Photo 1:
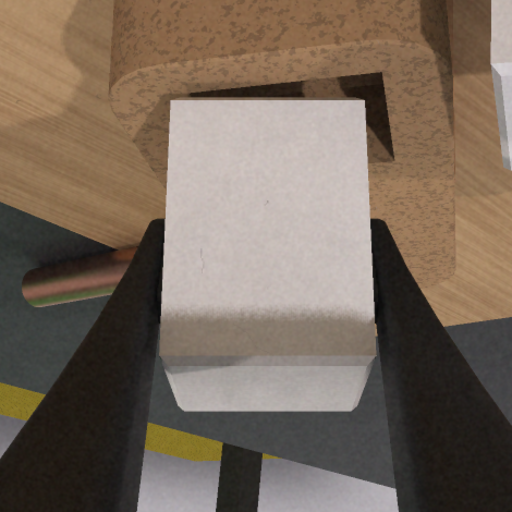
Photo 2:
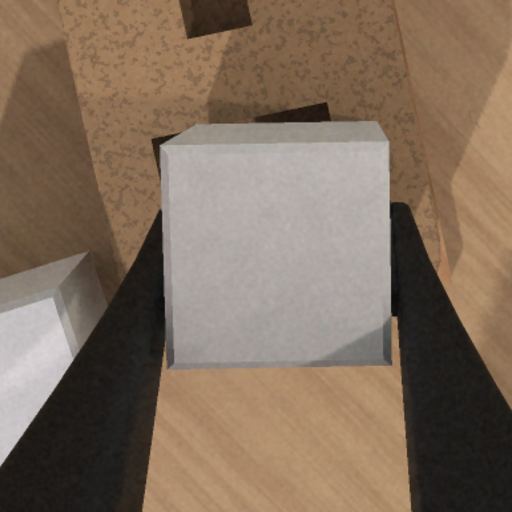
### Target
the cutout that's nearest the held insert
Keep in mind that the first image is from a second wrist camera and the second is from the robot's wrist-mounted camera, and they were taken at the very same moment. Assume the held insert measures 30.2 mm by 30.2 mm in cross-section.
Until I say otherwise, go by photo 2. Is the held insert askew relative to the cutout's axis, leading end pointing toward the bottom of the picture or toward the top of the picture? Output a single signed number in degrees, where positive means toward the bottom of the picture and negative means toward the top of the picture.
-1
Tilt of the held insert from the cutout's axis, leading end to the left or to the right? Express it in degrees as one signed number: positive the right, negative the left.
-1
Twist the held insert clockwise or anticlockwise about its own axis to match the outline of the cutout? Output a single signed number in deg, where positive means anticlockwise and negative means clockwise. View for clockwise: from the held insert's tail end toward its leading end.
11
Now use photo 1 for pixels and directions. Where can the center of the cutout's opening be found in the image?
(299, 129)
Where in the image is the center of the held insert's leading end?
(267, 141)
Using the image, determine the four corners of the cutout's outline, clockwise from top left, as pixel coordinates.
(188, 93), (382, 71), (394, 161), (231, 176)
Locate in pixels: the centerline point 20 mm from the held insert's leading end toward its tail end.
(267, 249)
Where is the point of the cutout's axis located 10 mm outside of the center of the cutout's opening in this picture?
(300, 182)
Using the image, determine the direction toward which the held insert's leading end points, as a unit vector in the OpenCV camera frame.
[0.00, -0.93, 0.38]
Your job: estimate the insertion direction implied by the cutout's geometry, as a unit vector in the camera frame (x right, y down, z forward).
[-0.01, -0.93, 0.36]
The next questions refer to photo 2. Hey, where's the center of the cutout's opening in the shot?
(257, 208)
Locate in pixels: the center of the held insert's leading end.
(288, 211)
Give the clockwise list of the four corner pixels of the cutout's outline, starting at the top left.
(150, 138), (327, 101), (363, 276), (189, 313)
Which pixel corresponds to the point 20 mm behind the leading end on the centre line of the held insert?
(283, 229)
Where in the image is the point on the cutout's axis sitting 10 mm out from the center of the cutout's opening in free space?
(253, 215)
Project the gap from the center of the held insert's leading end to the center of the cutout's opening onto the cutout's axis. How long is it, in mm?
2.4 mm
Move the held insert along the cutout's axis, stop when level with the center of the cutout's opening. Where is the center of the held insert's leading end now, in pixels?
(289, 209)
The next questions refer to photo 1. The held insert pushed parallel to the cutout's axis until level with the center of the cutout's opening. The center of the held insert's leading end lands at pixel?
(267, 128)
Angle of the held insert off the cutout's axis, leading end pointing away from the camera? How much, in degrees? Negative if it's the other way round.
1
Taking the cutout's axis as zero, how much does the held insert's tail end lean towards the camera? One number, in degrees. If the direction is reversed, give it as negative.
1
